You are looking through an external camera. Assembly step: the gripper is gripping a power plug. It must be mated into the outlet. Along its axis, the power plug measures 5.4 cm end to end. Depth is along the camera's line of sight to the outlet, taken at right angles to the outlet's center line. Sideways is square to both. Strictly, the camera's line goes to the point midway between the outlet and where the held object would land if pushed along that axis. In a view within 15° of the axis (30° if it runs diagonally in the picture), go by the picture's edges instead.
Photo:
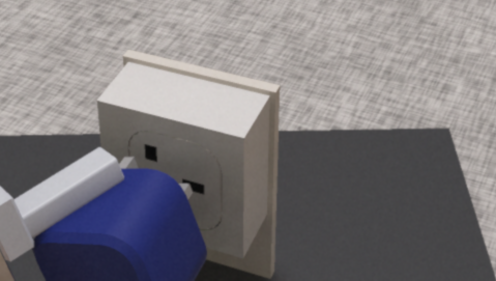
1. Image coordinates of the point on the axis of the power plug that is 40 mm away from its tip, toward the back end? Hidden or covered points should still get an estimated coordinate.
(114, 261)
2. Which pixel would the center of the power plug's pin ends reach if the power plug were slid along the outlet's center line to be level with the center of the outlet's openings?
(176, 169)
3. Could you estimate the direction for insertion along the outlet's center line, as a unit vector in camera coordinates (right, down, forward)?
[0.39, -0.52, 0.76]
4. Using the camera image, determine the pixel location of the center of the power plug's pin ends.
(164, 187)
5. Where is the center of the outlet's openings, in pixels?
(174, 181)
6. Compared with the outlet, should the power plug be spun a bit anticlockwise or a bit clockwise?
clockwise
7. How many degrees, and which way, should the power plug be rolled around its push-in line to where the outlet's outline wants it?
18.0° clockwise.
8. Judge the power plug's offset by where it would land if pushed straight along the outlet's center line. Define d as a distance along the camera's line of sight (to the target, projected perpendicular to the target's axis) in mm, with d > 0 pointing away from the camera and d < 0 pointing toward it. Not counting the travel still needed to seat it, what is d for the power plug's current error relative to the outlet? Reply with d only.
-6.2
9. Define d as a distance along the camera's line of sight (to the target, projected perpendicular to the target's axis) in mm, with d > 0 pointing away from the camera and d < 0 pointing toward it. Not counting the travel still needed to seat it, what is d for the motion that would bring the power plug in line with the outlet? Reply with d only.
6.2
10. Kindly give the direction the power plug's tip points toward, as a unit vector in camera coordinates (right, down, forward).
[0.39, -0.52, 0.76]
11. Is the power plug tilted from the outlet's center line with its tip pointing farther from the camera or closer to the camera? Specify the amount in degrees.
0.0°
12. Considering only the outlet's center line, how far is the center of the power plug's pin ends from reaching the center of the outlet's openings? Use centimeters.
1.07 cm
